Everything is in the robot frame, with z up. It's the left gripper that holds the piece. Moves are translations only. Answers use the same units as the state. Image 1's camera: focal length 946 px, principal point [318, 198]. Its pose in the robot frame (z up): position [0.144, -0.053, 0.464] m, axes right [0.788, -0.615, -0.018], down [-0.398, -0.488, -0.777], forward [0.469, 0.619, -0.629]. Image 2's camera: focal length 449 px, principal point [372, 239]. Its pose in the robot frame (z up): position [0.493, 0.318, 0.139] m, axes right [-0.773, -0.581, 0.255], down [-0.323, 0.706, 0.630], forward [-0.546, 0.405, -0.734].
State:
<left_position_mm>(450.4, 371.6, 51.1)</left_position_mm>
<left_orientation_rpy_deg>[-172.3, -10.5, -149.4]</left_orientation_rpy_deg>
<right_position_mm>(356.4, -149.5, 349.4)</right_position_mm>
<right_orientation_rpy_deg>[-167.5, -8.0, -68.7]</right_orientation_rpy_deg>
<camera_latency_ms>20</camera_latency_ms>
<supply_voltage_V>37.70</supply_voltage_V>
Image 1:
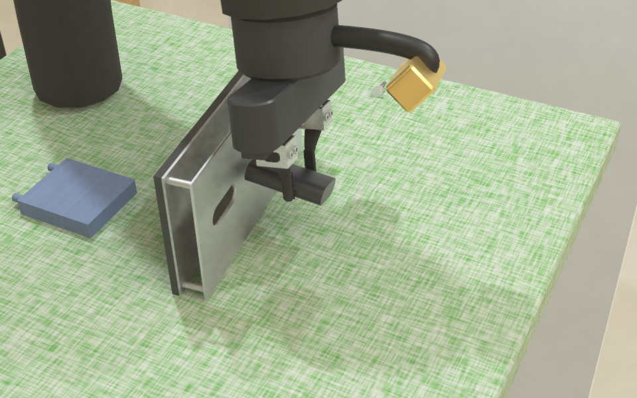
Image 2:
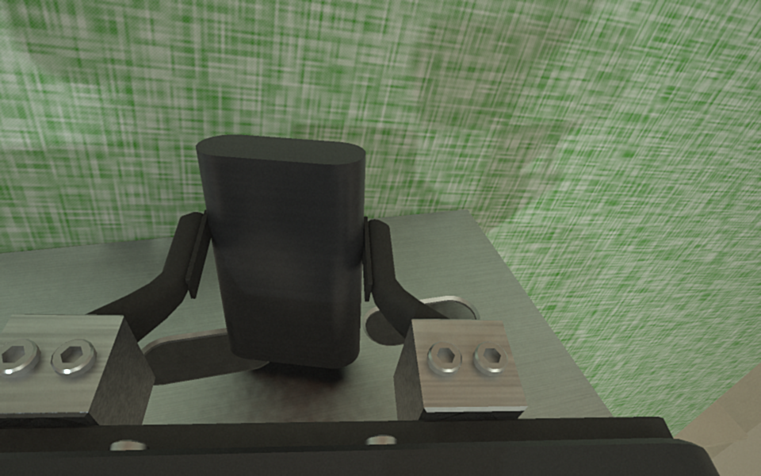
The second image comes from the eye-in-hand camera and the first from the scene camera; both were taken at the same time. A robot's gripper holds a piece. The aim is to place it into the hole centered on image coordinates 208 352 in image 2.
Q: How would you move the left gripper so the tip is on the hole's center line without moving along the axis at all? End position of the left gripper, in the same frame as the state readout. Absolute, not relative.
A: (470.2, 384.0, 45.5)

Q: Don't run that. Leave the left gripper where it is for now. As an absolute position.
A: (450.4, 371.6, 51.1)
